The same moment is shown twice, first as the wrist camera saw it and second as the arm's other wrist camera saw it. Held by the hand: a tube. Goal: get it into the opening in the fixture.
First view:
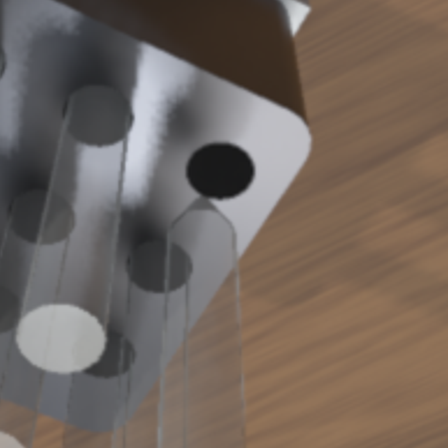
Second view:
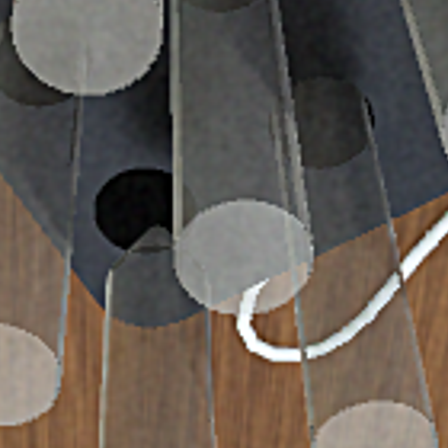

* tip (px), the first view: (201,203)
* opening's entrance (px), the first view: (220,171)
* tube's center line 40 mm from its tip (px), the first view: (201,376)
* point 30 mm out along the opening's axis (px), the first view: (223,282)
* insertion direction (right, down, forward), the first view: [0.00, -0.47, 0.88]
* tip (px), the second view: (157,236)
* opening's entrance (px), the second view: (145,211)
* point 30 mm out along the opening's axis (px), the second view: (142,376)
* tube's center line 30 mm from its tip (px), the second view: (157,414)
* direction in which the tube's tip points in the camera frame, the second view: [0.00, -0.47, 0.88]
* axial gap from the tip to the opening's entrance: 9.2 mm
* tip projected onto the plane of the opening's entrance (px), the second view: (157,190)
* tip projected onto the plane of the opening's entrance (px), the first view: (201,172)
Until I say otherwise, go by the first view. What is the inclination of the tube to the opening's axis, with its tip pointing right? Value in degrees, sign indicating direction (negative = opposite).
0
